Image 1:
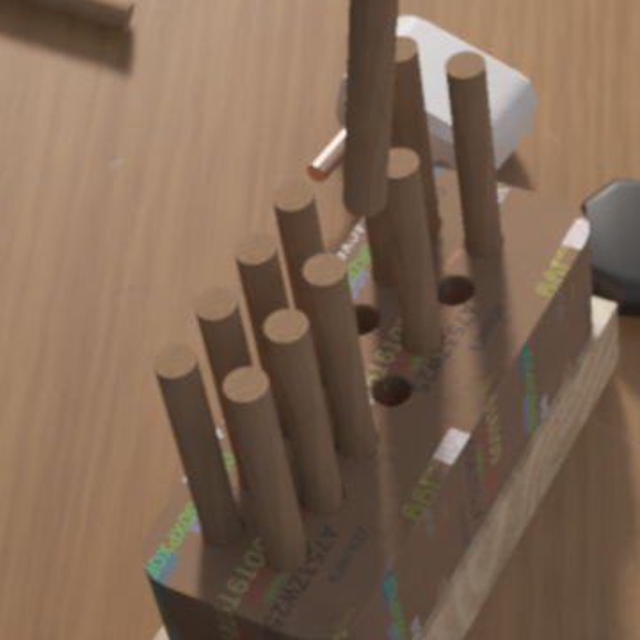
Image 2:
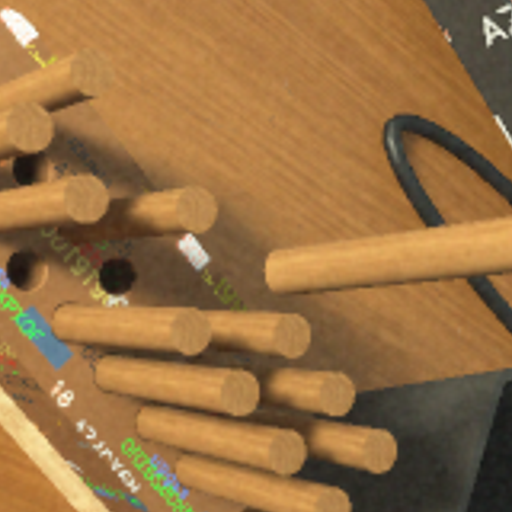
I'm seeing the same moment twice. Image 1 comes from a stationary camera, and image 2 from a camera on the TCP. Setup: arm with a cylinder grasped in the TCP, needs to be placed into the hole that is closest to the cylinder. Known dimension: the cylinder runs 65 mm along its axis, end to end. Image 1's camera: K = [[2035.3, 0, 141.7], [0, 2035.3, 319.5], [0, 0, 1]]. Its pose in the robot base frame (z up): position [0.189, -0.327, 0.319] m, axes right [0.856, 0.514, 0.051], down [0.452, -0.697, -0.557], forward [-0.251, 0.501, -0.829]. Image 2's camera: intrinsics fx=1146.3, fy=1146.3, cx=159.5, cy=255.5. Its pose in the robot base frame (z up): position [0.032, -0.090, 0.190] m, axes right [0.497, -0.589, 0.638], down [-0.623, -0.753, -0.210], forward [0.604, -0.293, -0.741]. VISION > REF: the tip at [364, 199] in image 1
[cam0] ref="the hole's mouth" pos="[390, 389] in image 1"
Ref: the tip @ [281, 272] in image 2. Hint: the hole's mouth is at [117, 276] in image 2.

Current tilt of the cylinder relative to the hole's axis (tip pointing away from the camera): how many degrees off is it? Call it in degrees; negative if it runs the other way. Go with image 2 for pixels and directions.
-11
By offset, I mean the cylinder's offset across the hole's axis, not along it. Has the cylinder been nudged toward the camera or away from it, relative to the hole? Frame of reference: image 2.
Away from it
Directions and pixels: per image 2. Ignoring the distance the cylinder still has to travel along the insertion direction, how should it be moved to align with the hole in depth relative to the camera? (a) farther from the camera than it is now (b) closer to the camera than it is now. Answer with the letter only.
b
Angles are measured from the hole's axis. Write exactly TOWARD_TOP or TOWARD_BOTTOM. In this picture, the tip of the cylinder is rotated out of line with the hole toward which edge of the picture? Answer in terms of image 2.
TOWARD_BOTTOM
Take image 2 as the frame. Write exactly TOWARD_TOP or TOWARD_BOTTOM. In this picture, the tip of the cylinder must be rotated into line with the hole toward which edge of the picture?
TOWARD_TOP
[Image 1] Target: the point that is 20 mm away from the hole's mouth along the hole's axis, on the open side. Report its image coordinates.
[377, 308]
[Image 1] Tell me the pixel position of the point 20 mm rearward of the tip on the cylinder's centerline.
[368, 114]
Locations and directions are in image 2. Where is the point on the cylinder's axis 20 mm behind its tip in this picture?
[396, 258]
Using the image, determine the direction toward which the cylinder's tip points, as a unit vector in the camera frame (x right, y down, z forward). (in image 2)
[-0.63, 0.10, 0.77]
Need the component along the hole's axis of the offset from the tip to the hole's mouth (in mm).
46
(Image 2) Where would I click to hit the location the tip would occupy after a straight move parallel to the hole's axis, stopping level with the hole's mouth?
[130, 275]
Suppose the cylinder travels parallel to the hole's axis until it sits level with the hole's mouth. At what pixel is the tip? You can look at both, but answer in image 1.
[396, 400]
